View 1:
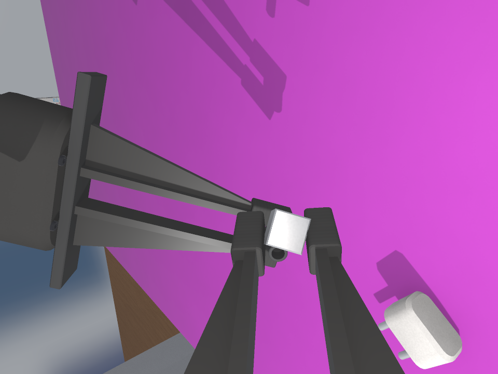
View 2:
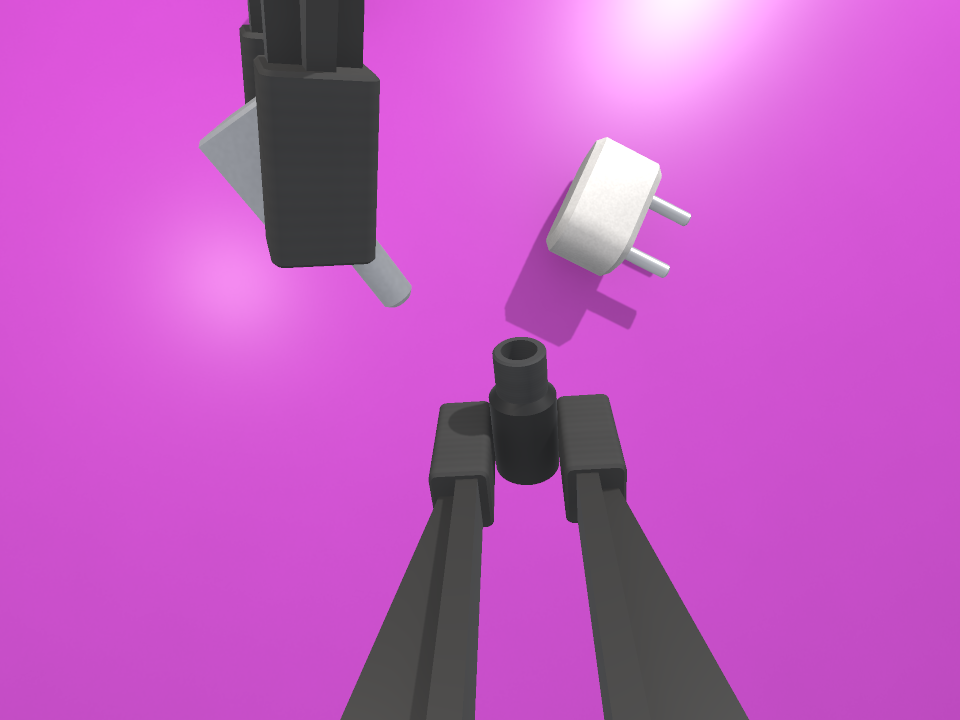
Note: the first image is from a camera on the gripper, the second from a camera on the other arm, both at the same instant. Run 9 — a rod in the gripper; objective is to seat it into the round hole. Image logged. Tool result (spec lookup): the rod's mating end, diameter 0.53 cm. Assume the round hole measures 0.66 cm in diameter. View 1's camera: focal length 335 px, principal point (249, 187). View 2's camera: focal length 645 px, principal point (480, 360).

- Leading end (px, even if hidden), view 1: (275, 231)
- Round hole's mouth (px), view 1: (278, 253)
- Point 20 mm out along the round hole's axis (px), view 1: (280, 275)
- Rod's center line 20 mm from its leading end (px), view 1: (282, 231)
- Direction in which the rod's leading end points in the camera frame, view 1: [-0.06, 0.14, 0.99]
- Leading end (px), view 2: (400, 299)
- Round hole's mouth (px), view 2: (519, 349)
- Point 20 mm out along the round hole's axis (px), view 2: (511, 245)
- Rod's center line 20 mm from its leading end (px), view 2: (318, 194)
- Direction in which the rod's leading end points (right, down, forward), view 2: [0.52, 0.70, 0.49]
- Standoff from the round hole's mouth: 16 mm
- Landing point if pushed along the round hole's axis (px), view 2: (416, 382)
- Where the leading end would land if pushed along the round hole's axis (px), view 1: (273, 217)

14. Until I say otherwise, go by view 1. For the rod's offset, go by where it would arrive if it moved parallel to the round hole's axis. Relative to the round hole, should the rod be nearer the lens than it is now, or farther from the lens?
Farther

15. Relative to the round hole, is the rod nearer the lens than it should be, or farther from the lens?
Nearer

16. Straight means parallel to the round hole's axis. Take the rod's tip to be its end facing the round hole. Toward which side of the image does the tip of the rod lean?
Left

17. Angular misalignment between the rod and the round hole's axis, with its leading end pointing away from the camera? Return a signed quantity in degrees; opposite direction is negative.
25

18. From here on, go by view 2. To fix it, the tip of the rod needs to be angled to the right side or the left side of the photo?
It needs to be angled to the left side.

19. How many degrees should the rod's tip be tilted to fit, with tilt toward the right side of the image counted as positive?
-26°
